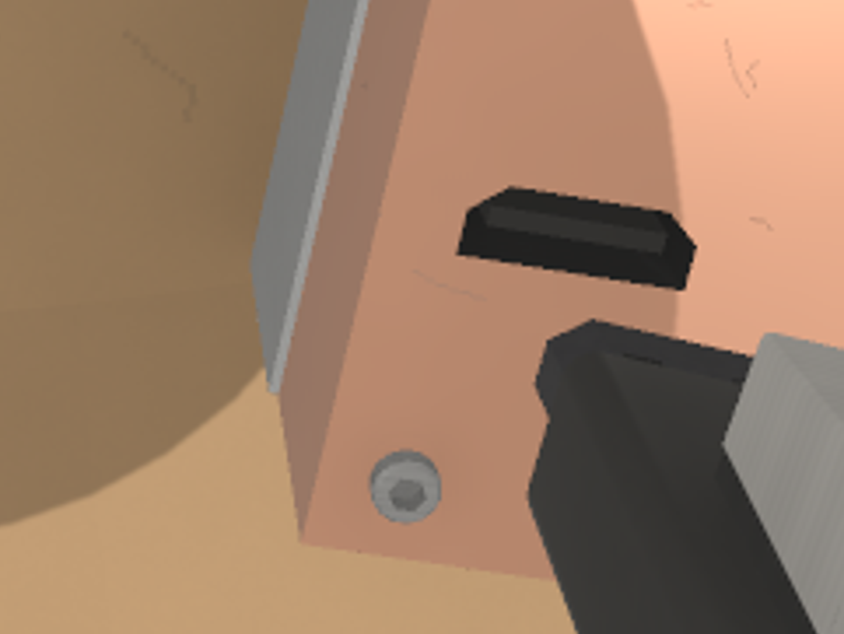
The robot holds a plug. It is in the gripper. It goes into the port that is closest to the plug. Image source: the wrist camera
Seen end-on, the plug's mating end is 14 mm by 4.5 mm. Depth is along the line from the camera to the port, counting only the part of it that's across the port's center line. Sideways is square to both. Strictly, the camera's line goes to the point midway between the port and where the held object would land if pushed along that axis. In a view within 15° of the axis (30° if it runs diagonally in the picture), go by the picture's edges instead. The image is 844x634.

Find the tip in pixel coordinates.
[664, 373]

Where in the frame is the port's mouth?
[580, 236]

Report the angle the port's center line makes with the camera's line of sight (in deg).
33°

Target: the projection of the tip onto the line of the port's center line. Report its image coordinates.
[626, 324]

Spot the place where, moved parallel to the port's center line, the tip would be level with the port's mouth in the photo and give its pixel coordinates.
[614, 280]

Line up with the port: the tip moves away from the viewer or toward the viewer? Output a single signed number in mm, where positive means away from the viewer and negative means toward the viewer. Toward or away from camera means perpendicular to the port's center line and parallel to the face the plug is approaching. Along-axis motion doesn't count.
-3.8

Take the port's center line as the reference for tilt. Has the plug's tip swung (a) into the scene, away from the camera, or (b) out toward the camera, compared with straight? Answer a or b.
a

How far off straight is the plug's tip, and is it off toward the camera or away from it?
4°, away from the camera
